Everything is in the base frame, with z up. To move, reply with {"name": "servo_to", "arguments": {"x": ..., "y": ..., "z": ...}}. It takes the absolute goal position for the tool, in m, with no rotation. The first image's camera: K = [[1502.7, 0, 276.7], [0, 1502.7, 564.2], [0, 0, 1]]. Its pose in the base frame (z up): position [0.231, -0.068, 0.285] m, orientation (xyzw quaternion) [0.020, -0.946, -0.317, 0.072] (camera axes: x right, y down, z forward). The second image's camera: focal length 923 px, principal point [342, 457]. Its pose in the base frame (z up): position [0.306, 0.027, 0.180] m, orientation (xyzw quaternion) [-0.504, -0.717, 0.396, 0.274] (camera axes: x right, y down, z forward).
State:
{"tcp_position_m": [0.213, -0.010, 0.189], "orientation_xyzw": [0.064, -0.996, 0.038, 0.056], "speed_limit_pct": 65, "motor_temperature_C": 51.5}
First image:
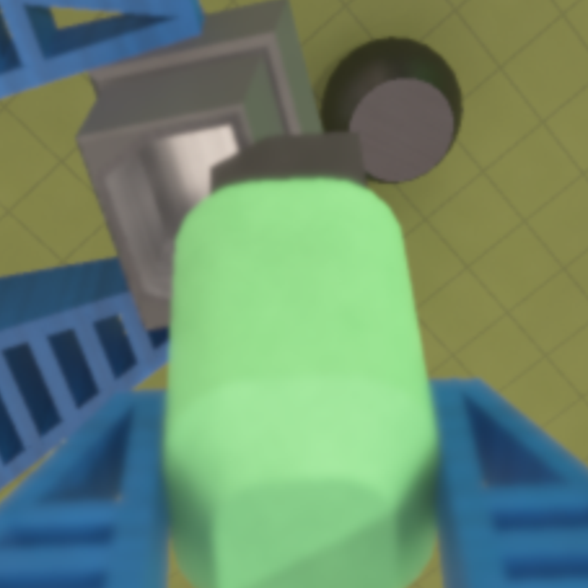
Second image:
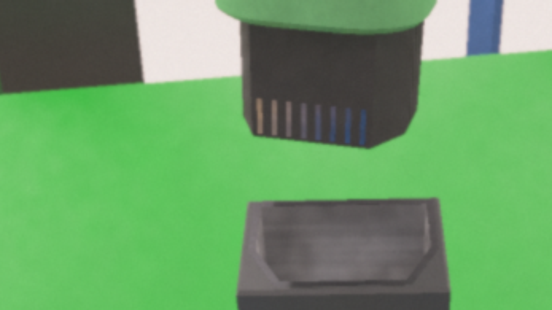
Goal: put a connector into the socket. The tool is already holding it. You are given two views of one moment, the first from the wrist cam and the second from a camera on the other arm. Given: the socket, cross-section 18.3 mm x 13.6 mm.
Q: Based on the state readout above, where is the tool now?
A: [0.213, -0.010, 0.189]

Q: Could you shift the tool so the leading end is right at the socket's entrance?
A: {"name": "servo_to", "arguments": {"x": 0.221, "y": -0.005, "z": 0.179}}

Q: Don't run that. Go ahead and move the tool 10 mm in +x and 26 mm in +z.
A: {"name": "servo_to", "arguments": {"x": 0.223, "y": -0.010, "z": 0.215}}

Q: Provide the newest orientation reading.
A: [0.064, -0.996, 0.038, 0.056]
